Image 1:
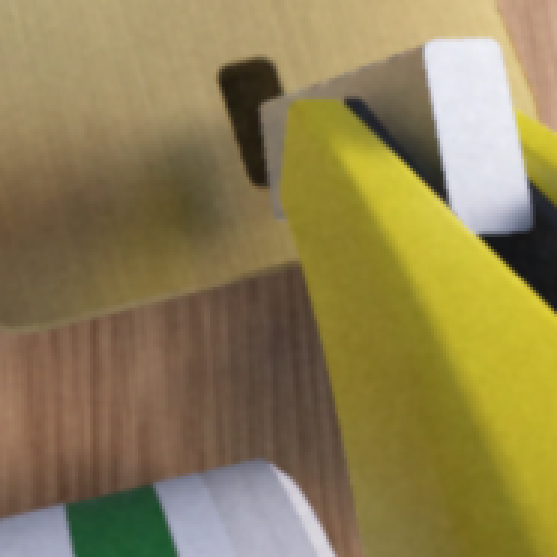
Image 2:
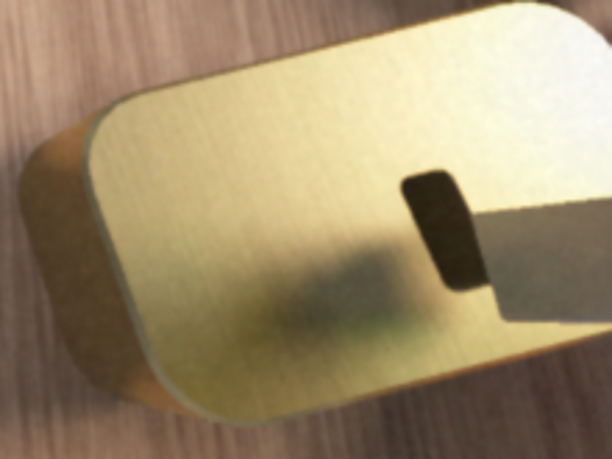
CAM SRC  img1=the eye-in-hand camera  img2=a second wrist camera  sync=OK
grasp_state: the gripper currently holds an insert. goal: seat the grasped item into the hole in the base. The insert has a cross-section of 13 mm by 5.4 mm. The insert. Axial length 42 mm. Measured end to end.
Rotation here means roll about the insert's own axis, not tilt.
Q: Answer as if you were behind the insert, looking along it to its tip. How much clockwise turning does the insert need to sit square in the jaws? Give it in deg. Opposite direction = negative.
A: 3

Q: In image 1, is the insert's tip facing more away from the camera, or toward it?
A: Away

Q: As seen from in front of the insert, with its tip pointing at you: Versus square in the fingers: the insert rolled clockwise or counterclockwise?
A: Clockwise
